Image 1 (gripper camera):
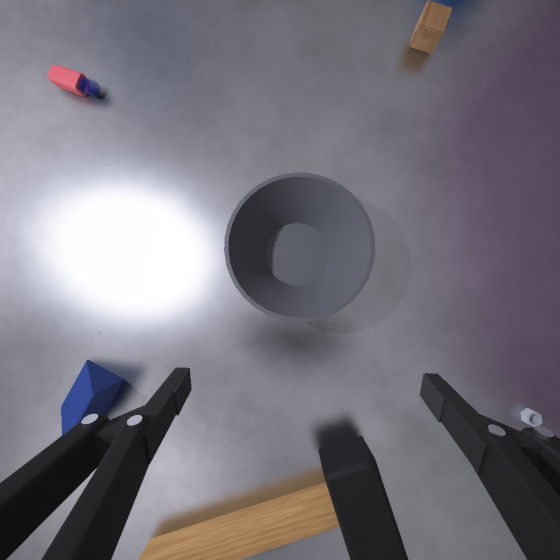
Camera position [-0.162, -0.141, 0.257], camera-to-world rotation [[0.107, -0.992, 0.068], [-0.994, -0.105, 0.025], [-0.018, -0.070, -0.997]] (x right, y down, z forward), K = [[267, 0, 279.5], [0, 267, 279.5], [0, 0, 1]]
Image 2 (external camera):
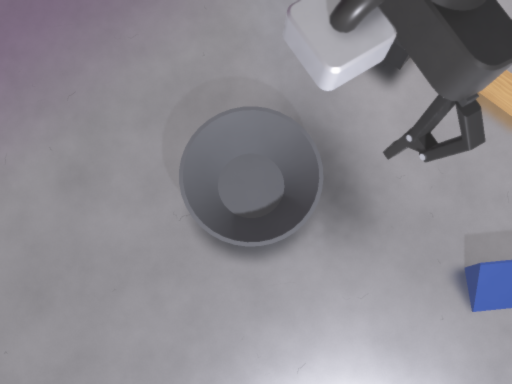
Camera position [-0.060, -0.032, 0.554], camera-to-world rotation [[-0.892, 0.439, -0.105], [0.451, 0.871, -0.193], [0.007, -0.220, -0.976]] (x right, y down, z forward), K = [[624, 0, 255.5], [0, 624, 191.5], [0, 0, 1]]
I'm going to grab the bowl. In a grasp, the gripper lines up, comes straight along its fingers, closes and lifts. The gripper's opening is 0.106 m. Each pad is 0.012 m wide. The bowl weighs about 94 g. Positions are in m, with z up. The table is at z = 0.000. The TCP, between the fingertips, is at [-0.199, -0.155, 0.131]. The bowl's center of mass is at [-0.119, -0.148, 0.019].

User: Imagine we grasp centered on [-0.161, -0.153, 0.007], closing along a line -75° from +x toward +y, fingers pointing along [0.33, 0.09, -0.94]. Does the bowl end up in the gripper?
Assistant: No
